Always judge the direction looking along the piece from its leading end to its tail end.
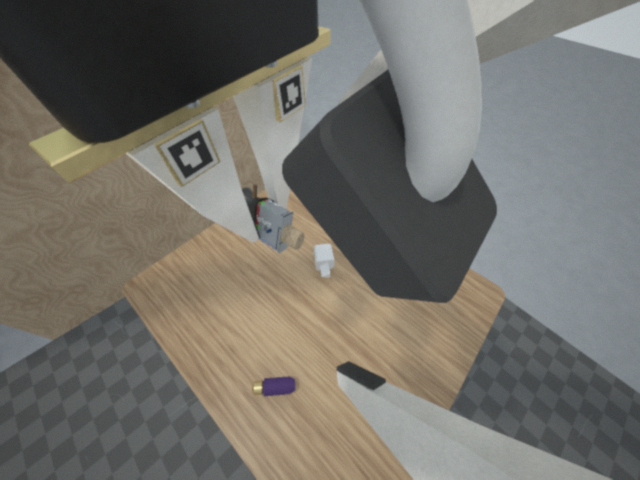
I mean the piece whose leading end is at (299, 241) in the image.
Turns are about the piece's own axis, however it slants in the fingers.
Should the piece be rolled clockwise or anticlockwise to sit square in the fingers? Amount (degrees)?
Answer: Anticlockwise, 23.6°

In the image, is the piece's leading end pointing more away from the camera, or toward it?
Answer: Toward

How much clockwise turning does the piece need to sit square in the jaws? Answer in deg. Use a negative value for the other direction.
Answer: -23.6
